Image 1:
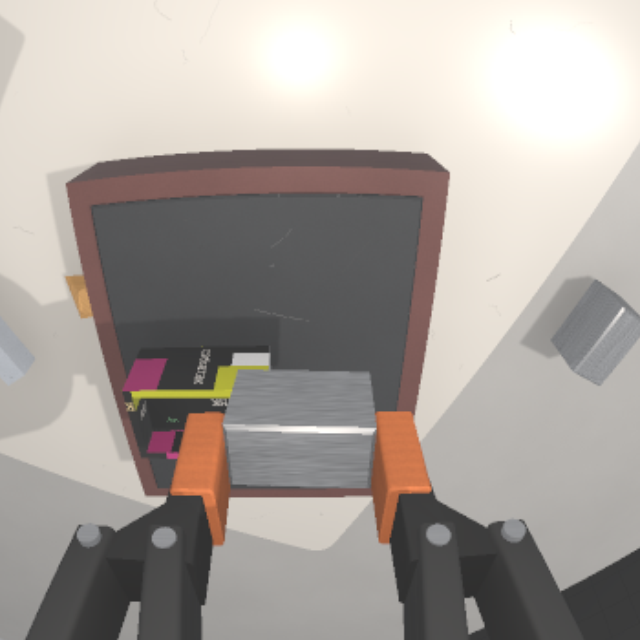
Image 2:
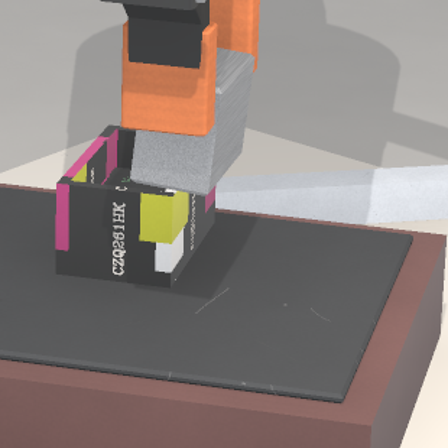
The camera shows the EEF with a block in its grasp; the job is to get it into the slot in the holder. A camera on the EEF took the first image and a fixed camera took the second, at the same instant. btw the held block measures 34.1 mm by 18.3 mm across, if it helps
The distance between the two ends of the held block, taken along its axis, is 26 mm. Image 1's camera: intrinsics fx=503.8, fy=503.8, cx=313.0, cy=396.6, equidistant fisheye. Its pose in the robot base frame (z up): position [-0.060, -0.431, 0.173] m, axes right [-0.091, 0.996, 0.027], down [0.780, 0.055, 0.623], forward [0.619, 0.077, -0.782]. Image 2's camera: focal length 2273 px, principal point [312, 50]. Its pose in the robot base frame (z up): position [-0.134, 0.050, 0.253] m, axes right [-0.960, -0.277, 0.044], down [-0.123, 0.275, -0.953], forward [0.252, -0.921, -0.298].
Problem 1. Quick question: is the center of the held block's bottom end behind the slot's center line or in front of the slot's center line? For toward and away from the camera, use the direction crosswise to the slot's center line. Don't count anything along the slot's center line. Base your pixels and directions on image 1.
In front
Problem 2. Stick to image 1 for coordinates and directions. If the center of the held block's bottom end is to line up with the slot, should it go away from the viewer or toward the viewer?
Away
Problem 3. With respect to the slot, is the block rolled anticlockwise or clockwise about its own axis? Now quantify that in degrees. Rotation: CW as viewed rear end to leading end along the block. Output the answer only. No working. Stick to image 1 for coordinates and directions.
0 degrees
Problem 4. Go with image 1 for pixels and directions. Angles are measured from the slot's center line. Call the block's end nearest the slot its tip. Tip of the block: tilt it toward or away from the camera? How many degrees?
Toward, 4°
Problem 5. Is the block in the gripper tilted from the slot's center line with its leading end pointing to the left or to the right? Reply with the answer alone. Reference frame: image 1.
Right
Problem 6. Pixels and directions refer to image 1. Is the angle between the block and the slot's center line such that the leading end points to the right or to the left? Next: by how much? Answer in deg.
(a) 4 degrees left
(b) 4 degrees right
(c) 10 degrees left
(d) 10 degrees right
b
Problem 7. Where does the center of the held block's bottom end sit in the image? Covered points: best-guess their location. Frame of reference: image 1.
[303, 398]
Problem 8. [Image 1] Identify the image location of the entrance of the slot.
[198, 426]
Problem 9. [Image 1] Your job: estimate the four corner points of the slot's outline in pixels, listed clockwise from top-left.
[132, 398], [257, 397], [262, 453], [147, 452]
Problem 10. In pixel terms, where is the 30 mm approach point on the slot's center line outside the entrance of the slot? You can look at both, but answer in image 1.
[183, 499]
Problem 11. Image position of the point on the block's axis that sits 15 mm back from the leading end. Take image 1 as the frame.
[301, 432]
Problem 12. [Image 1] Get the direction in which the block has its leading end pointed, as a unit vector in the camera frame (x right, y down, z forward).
[0.03, -0.55, 0.83]
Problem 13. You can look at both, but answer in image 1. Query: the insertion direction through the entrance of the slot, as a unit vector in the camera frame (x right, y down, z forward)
[-0.03, -0.62, 0.78]
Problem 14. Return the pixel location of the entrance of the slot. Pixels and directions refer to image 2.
[139, 159]
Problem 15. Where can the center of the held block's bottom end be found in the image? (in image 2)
[187, 169]
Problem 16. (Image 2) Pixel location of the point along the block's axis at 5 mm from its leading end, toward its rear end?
[189, 148]
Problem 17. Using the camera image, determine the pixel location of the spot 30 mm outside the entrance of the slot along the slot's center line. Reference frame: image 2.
[142, 45]
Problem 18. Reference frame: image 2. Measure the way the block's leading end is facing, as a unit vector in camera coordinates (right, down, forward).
[-0.14, 0.95, 0.26]
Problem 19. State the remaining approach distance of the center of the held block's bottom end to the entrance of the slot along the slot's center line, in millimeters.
12 mm
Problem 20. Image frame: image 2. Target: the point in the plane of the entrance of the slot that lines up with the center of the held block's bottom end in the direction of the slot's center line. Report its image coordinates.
[185, 215]
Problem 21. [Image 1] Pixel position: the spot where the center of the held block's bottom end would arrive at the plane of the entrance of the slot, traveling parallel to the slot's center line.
[303, 372]
